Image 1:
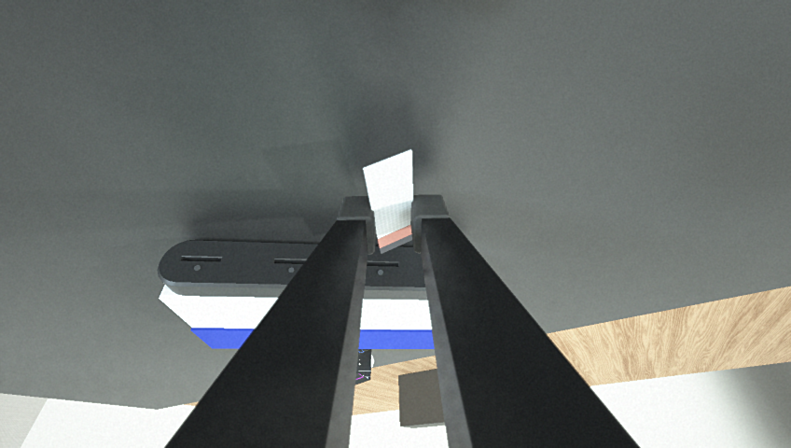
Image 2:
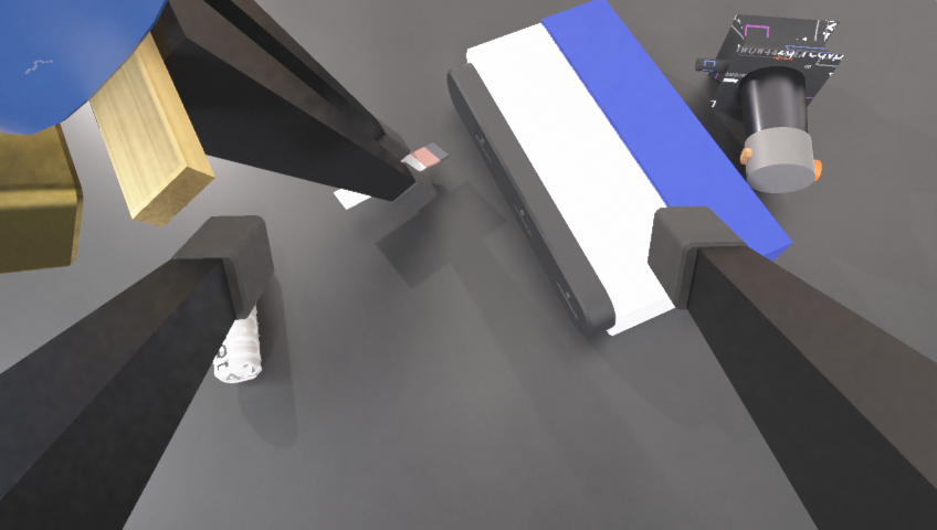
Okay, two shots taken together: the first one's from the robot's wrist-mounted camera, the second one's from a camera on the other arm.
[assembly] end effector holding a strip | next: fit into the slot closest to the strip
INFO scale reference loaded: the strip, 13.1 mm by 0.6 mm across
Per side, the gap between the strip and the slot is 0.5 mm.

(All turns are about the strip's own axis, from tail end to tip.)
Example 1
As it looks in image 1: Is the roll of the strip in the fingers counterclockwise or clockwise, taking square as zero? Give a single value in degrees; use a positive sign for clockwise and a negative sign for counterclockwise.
-24
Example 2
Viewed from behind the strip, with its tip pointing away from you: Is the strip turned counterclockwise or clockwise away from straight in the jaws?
counterclockwise
